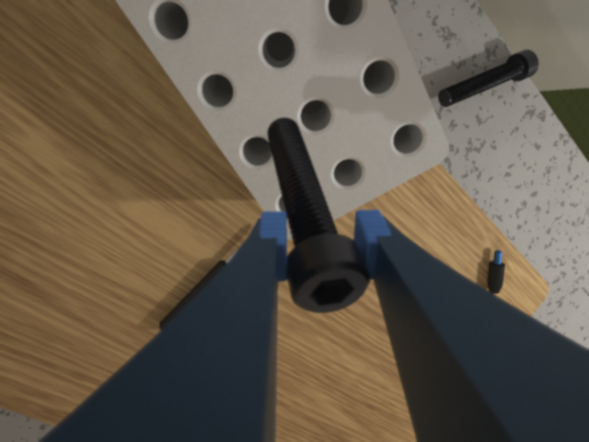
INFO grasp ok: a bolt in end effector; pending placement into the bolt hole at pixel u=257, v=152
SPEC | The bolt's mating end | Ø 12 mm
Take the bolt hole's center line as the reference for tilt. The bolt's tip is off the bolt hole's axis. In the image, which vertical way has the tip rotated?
Up
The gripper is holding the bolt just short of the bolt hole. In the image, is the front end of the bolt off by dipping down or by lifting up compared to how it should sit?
up
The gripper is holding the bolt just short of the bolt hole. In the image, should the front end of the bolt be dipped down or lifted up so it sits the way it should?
down
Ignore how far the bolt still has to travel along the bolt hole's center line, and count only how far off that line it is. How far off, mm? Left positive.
-12 mm
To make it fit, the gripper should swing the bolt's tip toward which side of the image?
Right
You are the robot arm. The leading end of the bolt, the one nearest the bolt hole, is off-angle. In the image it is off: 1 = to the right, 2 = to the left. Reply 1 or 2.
2
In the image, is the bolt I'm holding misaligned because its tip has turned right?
No
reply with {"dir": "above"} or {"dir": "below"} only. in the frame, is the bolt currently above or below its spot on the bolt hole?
{"dir": "above"}
